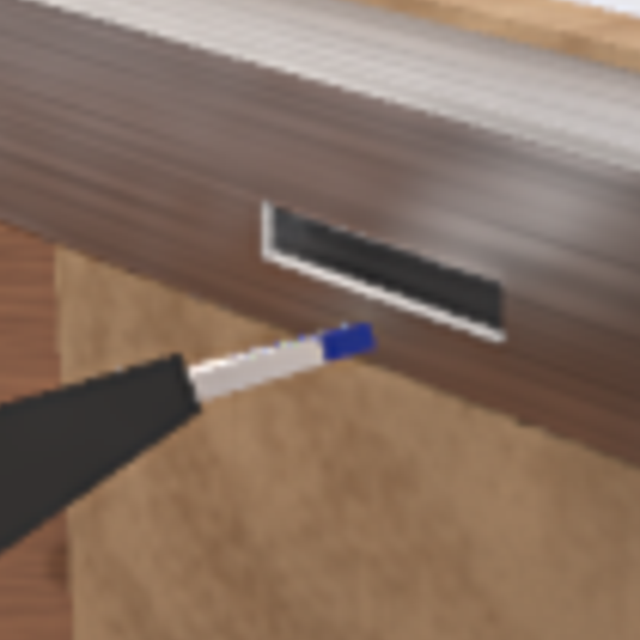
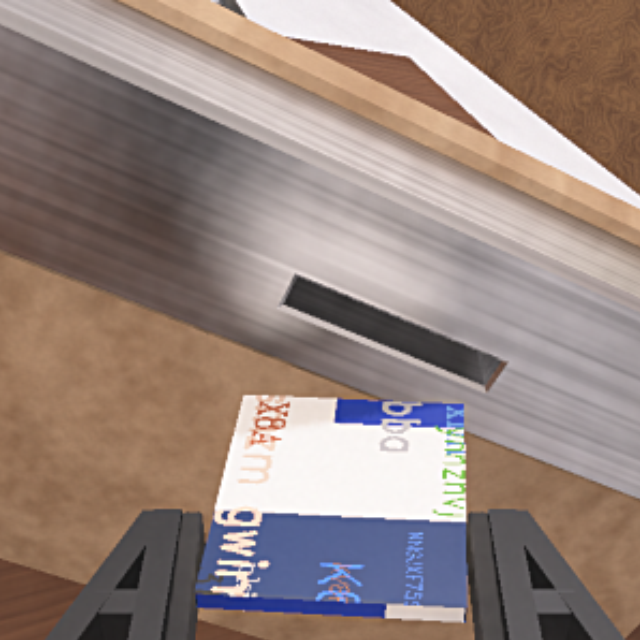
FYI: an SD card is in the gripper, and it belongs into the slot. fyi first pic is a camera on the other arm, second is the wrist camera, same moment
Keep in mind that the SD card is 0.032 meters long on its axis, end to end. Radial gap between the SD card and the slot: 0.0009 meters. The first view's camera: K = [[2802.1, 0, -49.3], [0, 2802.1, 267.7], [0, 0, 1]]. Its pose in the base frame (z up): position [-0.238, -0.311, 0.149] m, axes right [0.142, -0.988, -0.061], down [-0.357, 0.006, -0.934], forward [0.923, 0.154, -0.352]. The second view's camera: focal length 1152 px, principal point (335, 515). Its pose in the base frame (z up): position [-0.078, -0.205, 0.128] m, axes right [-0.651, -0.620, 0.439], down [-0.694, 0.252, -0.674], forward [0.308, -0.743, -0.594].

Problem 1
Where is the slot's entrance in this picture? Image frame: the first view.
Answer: (377, 269)

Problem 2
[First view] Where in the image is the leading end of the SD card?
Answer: (289, 355)

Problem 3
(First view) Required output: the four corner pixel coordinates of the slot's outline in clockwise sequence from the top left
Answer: (265, 208), (498, 287), (498, 335), (266, 252)

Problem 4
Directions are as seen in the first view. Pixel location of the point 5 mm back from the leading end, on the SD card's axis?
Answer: (237, 371)

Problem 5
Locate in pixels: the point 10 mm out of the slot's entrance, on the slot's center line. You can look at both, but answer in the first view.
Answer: (284, 302)

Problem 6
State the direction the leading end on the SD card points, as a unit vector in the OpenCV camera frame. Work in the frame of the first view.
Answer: [0.86, -0.23, 0.46]

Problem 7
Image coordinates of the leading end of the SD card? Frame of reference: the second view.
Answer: (353, 406)

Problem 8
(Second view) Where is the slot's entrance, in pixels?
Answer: (395, 335)

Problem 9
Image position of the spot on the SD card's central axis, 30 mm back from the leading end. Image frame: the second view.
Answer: (331, 592)

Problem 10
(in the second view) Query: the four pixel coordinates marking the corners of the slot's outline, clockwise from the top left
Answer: (297, 278), (502, 363), (485, 388), (282, 306)

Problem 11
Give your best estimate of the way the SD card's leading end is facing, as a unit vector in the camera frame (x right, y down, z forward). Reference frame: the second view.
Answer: [0.08, -0.63, 0.77]

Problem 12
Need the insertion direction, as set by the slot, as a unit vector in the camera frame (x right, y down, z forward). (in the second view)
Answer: [-0.02, -0.67, 0.74]

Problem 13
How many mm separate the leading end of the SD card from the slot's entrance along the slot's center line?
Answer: 7 mm

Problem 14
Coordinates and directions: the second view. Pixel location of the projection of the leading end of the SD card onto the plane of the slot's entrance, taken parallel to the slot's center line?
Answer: (351, 368)

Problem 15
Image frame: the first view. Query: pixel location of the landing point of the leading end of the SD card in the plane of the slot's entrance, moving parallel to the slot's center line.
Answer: (355, 331)

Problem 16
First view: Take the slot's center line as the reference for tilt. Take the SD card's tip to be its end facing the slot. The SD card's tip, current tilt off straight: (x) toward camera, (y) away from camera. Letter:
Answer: x

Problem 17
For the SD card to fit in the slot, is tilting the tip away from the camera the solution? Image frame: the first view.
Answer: Yes

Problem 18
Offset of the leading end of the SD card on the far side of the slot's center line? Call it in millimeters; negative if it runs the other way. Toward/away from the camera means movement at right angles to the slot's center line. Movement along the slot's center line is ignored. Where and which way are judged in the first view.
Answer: +5

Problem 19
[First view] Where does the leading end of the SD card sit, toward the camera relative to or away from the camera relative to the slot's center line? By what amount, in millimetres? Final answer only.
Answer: away, 5 mm

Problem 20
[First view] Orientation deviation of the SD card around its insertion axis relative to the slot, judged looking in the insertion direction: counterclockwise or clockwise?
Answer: counterclockwise

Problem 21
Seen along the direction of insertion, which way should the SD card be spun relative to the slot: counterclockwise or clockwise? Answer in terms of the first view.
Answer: It should be spun clockwise.

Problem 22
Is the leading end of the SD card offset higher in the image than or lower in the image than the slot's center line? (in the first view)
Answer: lower

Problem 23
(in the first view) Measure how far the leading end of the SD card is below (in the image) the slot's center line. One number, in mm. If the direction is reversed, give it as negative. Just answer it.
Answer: +4

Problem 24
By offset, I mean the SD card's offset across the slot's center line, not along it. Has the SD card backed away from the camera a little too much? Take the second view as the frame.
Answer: Yes

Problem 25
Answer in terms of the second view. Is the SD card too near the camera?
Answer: No
